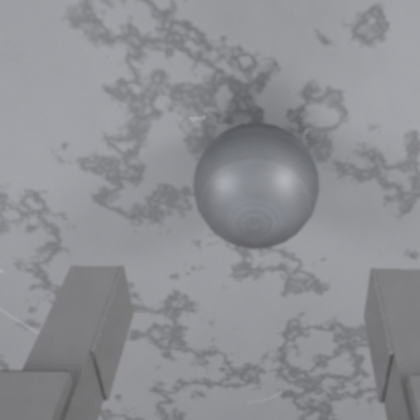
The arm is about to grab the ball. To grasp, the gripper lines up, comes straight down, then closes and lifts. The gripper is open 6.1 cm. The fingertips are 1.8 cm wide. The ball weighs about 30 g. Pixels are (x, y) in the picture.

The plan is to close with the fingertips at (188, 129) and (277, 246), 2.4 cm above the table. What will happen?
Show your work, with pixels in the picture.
Way in: clear.
The fingers overlap it by 2.2 cm from their tips.
Width at the pads: 4.5 cm
Once gripped, the pads press on it about 10° from head-on.
Weight: about 30 g
Center of mass: (256, 185), 0.8 cm horizontally from the middle of where it's gripped
The pads can hold that.
Answer: It's held firmly, and lifts cleanly.
